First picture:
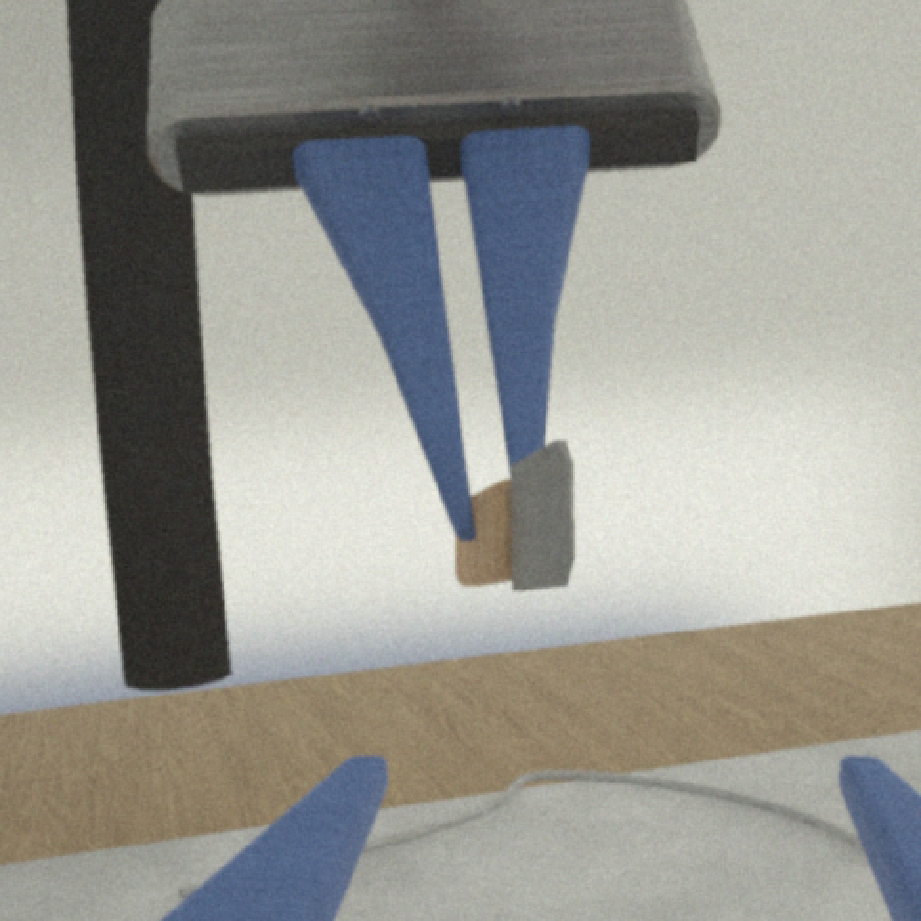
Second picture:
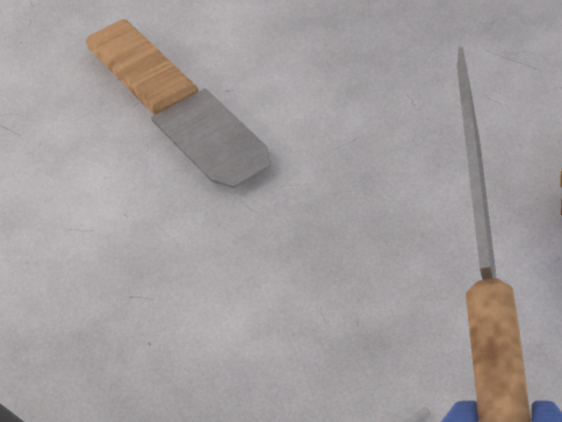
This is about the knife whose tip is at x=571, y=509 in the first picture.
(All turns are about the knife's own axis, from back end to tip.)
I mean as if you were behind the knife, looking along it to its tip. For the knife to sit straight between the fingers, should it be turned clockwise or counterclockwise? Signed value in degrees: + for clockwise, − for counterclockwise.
4.6
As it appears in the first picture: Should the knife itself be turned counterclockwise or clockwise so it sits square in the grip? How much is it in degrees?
4.6° counterclockwise
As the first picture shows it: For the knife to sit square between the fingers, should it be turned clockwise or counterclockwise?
Counterclockwise
